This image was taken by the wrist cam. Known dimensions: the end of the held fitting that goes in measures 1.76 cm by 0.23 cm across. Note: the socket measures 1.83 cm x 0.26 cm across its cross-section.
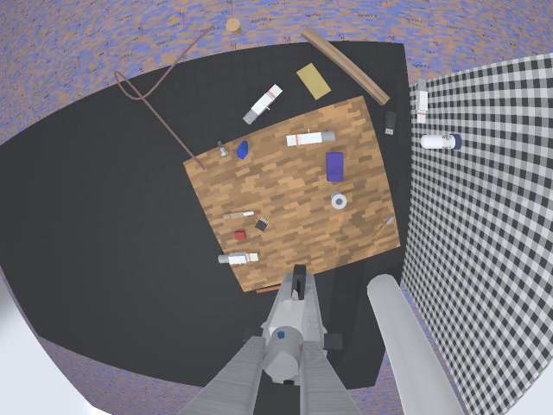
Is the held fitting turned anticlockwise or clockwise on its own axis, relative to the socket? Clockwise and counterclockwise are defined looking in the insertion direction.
Anticlockwise
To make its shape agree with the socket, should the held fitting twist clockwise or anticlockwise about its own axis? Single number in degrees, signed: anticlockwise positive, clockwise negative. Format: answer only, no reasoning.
-12
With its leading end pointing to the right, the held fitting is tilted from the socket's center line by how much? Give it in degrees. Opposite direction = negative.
+3
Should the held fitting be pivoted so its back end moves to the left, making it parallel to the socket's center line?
No
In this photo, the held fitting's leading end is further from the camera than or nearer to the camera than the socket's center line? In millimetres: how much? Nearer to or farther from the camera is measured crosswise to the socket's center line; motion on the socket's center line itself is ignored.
Further, 5.6 mm
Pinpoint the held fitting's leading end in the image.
(297, 299)
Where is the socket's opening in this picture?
(298, 290)
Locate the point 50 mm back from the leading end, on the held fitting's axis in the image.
(288, 333)
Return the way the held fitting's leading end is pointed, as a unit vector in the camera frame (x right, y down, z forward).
[0.16, -0.02, 0.99]
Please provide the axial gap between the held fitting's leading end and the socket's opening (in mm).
3.5 mm
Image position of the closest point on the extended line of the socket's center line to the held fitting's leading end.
(298, 292)
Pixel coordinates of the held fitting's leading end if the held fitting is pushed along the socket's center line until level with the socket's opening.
(297, 297)
